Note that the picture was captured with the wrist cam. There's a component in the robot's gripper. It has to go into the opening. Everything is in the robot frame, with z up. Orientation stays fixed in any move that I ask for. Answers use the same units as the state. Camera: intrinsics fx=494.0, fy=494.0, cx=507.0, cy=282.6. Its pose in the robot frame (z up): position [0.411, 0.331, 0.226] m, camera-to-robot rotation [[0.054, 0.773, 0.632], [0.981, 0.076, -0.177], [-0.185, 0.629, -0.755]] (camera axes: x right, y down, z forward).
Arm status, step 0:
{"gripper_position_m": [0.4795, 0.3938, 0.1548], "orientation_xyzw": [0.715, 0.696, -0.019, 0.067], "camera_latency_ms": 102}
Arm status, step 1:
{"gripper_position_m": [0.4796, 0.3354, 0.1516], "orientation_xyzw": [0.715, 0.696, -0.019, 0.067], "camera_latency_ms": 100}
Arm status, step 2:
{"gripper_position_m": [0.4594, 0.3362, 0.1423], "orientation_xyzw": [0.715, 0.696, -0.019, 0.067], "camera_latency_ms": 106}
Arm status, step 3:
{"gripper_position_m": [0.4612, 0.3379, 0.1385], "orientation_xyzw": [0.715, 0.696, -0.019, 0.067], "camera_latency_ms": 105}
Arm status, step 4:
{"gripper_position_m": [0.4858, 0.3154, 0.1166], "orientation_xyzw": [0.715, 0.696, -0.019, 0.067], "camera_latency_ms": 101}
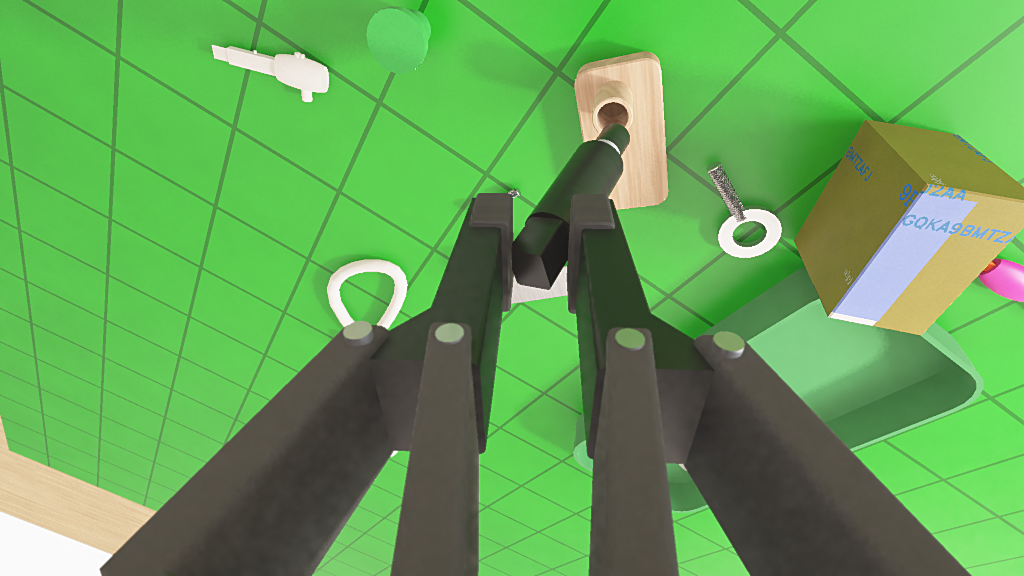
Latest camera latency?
101 ms
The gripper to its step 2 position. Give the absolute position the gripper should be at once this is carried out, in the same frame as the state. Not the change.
[0.4594, 0.3362, 0.1423]
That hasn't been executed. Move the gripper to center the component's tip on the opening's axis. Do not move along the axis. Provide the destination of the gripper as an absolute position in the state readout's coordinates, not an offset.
[0.4850, 0.3137, 0.1166]
